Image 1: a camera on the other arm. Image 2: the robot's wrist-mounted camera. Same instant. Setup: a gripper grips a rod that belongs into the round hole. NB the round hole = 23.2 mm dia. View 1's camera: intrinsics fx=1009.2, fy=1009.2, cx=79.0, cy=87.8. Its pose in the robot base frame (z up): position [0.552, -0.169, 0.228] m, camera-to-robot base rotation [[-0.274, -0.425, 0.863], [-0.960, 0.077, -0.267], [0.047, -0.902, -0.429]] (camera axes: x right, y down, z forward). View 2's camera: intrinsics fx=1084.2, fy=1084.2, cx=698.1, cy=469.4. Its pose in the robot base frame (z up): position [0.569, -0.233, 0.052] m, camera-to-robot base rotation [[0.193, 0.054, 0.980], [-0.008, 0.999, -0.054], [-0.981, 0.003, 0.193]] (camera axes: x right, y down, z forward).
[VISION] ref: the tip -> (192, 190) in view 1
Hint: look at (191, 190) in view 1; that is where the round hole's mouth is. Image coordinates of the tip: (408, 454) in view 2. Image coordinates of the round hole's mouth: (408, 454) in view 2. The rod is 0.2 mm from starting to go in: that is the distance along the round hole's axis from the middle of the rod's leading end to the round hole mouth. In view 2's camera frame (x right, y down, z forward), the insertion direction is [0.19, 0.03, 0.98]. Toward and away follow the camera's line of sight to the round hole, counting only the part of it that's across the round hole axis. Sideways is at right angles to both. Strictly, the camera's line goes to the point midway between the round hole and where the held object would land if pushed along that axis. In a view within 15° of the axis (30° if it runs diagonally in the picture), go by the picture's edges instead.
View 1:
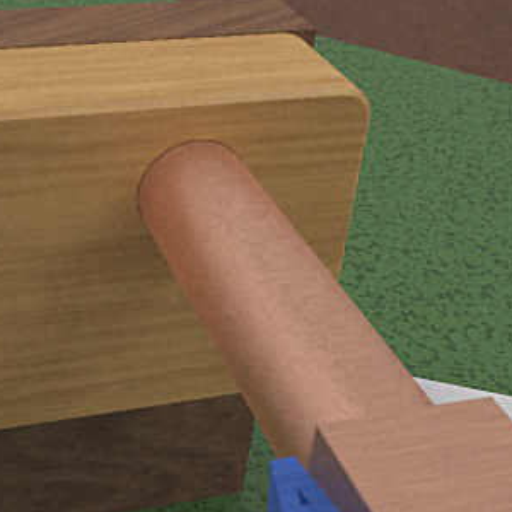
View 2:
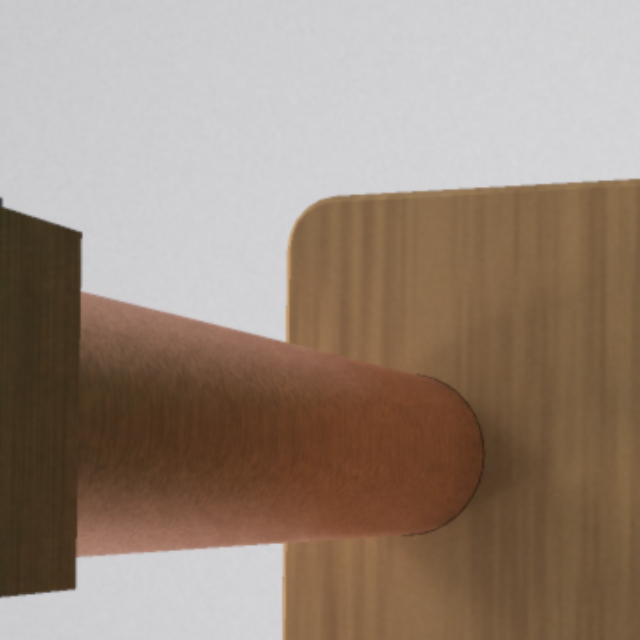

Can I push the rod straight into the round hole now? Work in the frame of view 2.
Yes. It's lined up and straight, so push it straight in.
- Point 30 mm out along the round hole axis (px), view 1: (250, 277)
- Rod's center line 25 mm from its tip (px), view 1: (240, 261)
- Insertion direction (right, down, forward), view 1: [-0.25, -0.43, 0.87]
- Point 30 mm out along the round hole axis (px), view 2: (290, 444)
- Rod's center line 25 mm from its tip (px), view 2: (312, 446)
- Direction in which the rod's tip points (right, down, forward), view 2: [0.20, 0.03, 0.98]
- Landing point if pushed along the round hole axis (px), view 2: (408, 454)
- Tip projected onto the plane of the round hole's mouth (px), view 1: (191, 190)
